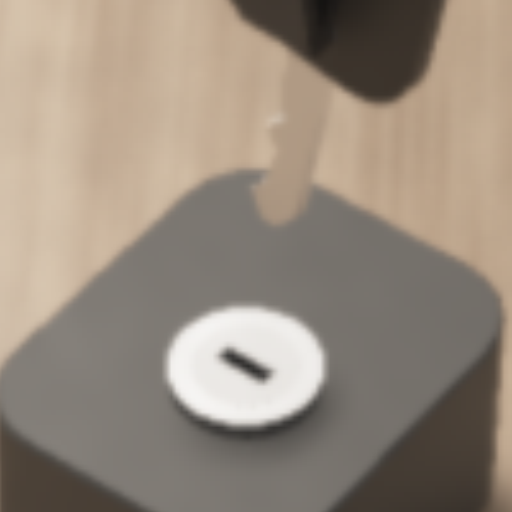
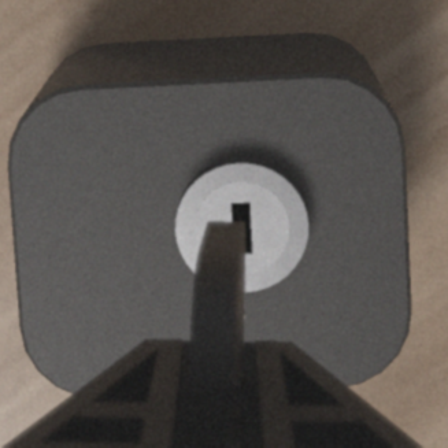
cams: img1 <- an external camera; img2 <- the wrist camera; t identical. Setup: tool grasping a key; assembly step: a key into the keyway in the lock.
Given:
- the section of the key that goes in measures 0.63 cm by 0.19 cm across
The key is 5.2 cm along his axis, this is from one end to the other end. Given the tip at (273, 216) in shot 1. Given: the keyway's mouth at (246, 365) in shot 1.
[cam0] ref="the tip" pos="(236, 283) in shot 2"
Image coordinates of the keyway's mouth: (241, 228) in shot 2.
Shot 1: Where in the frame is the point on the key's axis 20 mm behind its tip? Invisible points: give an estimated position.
(303, 92)
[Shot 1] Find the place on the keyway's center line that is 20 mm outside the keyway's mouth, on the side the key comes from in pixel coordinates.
(248, 238)
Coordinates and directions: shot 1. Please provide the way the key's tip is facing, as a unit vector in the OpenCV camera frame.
[-0.22, 0.71, 0.67]
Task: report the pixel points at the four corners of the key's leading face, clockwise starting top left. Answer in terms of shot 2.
(228, 274), (245, 275), (245, 292), (227, 292)
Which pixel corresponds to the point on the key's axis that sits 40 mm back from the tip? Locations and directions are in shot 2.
(218, 417)
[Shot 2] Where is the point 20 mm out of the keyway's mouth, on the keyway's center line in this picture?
(242, 291)
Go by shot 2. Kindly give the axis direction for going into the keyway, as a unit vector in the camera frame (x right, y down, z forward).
[0.02, -0.10, 0.99]
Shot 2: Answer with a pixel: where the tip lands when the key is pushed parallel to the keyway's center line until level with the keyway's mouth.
(236, 207)
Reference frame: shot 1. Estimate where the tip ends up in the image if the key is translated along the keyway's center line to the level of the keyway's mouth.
(269, 374)
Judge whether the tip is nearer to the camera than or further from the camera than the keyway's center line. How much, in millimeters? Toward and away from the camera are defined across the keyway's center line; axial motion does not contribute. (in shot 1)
Nearer, 1 mm
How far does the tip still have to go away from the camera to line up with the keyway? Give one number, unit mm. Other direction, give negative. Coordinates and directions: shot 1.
1
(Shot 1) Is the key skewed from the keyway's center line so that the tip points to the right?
No
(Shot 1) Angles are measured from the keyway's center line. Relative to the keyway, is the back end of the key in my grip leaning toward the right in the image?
Yes
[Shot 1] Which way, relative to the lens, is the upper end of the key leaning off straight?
Toward the lens
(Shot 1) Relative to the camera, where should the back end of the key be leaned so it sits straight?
Away from the camera
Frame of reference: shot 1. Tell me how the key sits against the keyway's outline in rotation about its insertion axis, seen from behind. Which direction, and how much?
Clockwise, 4 degrees
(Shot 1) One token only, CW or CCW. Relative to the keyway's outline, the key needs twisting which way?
CCW
